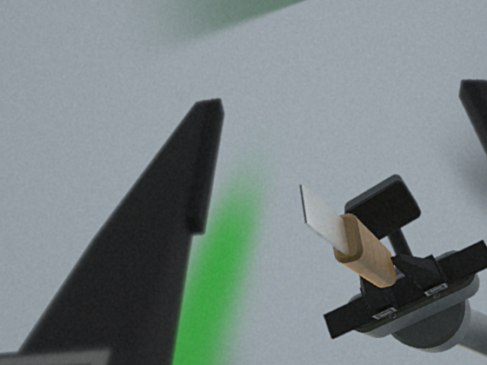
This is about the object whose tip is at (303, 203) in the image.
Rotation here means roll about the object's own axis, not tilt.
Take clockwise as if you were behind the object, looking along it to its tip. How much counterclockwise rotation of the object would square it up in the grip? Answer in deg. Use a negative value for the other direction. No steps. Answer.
-12.0
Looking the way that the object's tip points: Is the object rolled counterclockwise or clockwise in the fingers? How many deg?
counterclockwise, 12.0 degrees
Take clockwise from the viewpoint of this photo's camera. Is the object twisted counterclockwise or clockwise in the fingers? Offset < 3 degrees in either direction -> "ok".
clockwise
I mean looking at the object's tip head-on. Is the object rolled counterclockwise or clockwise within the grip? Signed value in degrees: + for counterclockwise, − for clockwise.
-12.0
